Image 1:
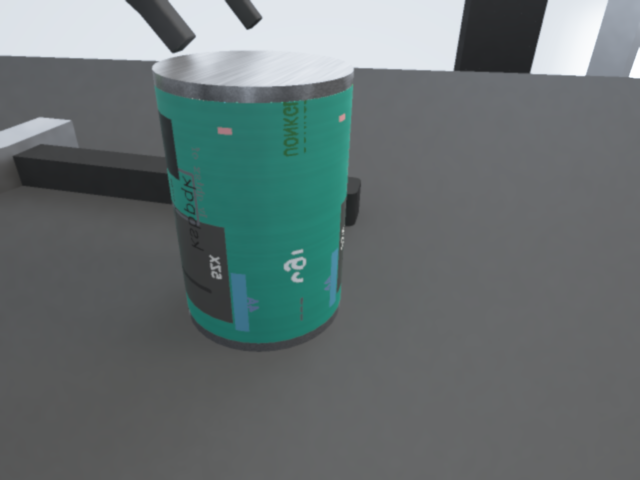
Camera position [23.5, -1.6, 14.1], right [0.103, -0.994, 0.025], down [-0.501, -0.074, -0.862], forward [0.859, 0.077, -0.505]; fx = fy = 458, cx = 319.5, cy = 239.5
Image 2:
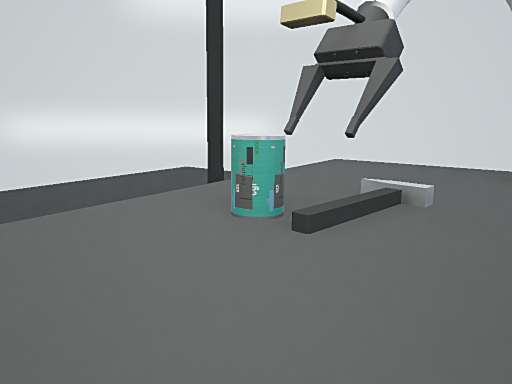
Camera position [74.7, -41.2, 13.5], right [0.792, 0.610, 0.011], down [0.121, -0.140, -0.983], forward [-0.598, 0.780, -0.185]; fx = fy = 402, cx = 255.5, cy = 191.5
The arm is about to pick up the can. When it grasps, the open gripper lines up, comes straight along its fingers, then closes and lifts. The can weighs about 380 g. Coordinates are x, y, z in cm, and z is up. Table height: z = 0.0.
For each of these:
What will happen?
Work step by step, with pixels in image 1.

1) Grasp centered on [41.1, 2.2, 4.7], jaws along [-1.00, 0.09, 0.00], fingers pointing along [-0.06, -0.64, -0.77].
Open fingertips: [238, 273] and [294, 181]
Their height above the table: 4.7 cm
Way in: clear.
The fingers overlap it by 6.9 cm from their tips.
Width at the pads: 7.3 cm
Once gripped, the pads press on it head-on.
Weight: about 380 g
Center of mass: [261, 198]
The pads can hold that.
Answer: It's held firmly, and lifts cleanly.
